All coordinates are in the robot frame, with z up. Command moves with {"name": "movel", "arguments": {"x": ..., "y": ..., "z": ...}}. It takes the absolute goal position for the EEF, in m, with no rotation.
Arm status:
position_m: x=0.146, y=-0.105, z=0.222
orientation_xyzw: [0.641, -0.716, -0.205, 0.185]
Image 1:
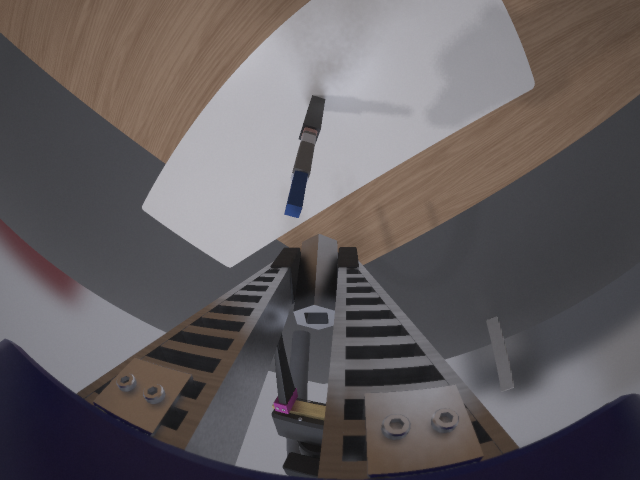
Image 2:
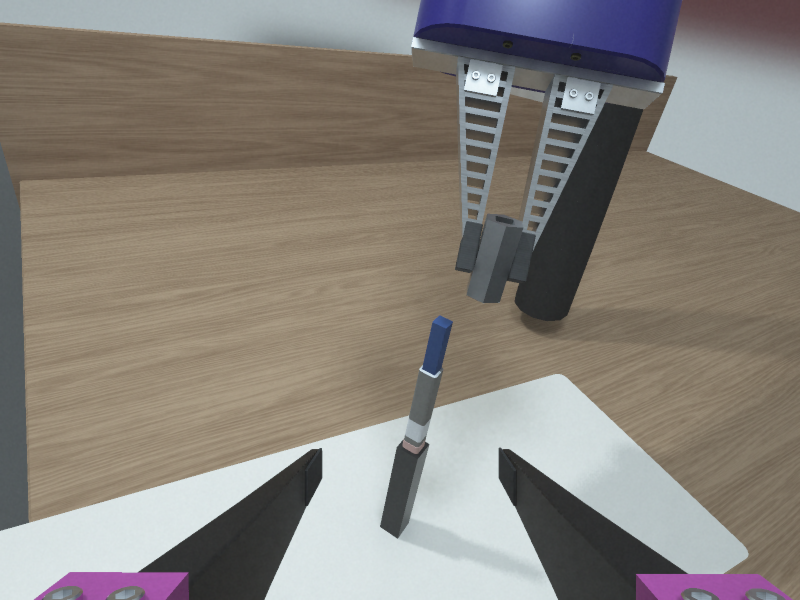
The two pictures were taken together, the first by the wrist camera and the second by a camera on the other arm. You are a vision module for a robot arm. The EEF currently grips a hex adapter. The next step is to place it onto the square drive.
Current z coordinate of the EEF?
0.222
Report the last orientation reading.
[0.641, -0.716, -0.205, 0.185]
